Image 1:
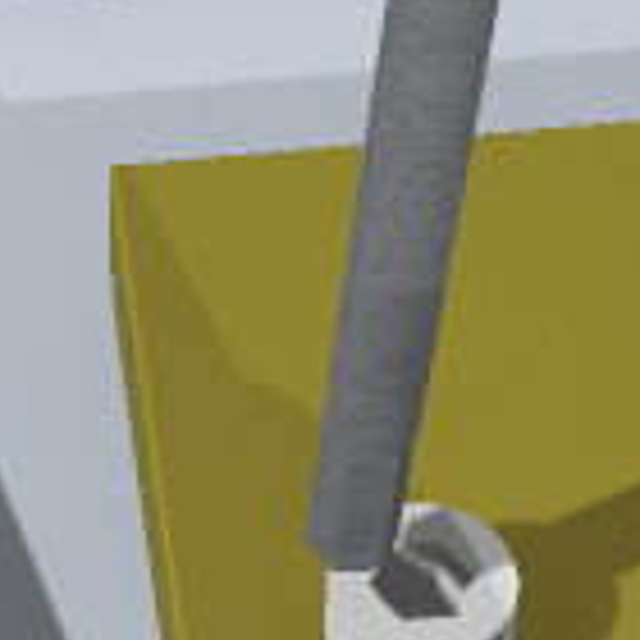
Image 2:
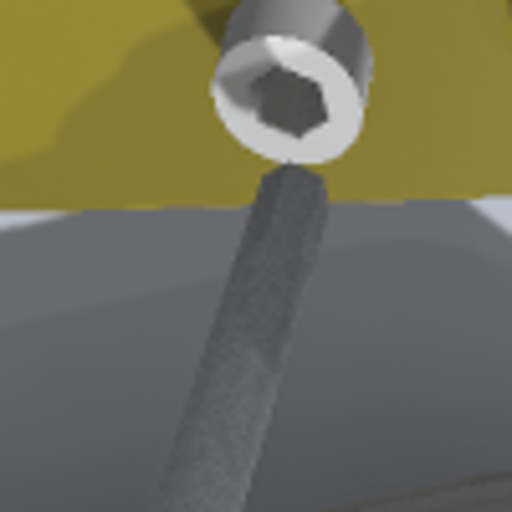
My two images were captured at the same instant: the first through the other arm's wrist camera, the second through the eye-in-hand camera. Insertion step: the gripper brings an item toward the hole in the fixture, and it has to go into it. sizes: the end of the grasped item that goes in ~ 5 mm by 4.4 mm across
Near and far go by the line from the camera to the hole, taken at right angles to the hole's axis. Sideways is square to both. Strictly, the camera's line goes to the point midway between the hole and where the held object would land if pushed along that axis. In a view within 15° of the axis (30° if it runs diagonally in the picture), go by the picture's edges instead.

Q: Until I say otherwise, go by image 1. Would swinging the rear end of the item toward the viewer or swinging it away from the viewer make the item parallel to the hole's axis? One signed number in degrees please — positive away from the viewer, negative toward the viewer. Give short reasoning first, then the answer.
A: If it were straight, the item would be seen about 37° from end-on
It's seen about 39° from end-on
Its rear end leans 39 - 37 = 2° away from the viewer, so its tip points toward the viewer
=> -2

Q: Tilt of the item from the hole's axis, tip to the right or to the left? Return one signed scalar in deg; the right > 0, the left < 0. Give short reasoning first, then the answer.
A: Tip at (350, 541)
30 mm back along its center line: (418, 144)
If it were straight, that would be at (376, 157)
The difference has a component of 40.1 px to the right
At about 21.42 px/mm, that's 40.1 / 21.42 = 1.9 mm
Its rear end leans asin(1.9 / 30) = 4° that way, so its tip points to the left
=> -4

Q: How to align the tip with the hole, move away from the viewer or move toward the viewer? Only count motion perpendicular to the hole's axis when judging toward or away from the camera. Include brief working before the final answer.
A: Image 1: tip at (350, 541), hole at (422, 578)
Image 2: tip at (297, 190), hole at (288, 102)
Let g be the gap along the axis, d the offset away from image 1's camera, and s the offset to the right in image 1
s ≈ -4.0 mm
In image 1 it looks 1.6 mm out along the axis: 0.59 g + 0.81 d + 0.01 s = 1.6
In image 2 it looks 1.9 mm across the axis (right is positive): -0.98 d - 0.19 s = 1.9
Solving: g = 4.4 mm, d = -1.2 mm
=> away
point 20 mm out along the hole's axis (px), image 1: (445, 342)
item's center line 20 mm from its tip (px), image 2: (243, 359)
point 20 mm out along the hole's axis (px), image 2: (245, 283)
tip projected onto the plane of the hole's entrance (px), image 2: (305, 153)
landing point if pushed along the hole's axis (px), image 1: (347, 590)

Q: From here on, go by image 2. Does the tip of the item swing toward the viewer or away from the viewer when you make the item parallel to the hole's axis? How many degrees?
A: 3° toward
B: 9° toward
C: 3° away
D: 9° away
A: A
